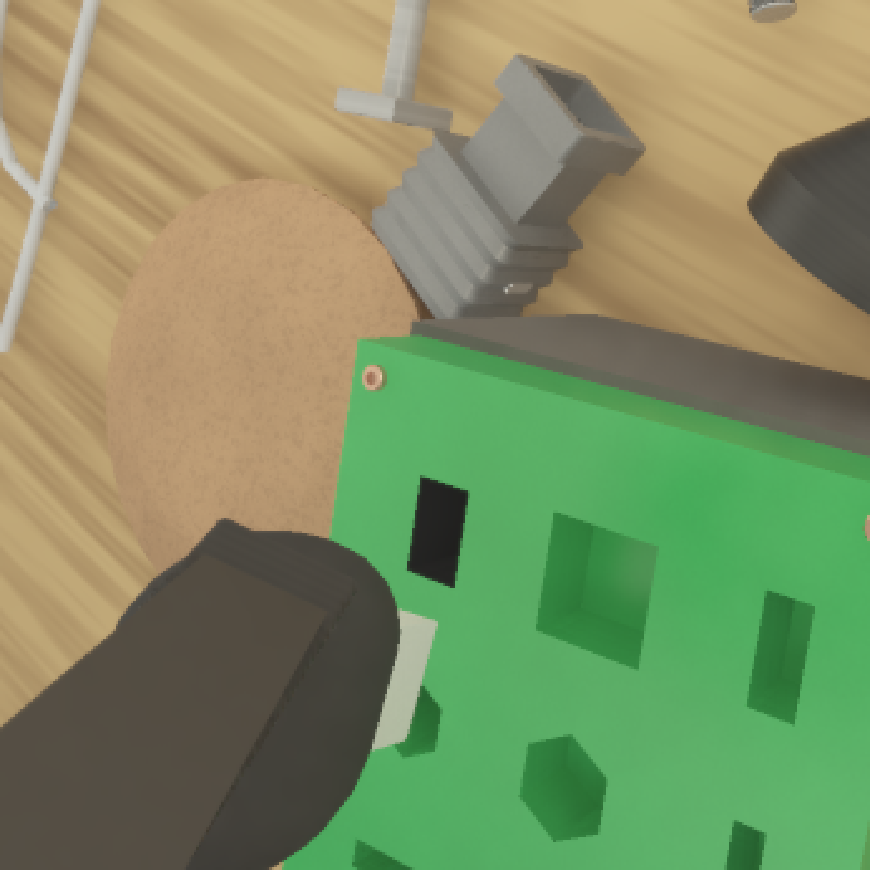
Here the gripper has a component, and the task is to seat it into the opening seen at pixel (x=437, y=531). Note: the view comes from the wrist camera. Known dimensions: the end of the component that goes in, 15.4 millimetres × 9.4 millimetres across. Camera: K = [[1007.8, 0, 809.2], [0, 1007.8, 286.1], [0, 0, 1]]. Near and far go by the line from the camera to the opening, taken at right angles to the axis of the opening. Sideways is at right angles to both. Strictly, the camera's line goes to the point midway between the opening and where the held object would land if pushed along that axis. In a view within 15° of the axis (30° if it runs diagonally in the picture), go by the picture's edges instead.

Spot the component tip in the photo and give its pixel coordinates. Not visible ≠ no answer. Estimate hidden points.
[395, 669]
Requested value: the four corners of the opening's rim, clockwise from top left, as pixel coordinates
[420, 475], [469, 491], [454, 589], [406, 570]
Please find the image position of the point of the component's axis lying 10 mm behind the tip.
[342, 680]
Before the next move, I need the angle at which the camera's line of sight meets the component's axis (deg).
38
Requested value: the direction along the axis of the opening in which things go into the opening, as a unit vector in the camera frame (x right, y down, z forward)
[0.39, 0.00, 0.92]
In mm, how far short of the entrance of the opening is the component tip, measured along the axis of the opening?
24.5 mm
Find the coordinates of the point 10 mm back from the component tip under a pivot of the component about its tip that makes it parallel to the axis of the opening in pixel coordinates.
[333, 697]
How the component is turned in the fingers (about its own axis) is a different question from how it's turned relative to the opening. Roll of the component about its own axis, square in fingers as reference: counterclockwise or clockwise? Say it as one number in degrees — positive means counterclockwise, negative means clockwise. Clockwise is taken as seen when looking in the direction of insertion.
31
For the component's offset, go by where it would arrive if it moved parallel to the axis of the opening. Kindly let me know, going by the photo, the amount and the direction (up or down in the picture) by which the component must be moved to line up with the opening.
Up, 16.7 mm
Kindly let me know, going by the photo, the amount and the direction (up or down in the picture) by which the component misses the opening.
Down, 16.7 mm
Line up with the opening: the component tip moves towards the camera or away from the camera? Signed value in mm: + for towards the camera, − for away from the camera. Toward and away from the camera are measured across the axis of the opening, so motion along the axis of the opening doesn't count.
-10.4
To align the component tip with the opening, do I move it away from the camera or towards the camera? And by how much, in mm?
10.4 mm away
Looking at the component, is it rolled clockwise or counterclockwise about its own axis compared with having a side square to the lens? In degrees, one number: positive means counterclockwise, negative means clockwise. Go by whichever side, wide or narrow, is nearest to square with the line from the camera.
-24
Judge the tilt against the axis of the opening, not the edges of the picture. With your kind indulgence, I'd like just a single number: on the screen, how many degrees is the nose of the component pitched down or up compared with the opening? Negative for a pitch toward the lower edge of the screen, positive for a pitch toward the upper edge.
-9°
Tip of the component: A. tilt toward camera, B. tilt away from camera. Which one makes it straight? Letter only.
A
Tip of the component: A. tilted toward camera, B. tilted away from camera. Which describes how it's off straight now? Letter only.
B
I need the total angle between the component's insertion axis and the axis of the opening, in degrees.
14
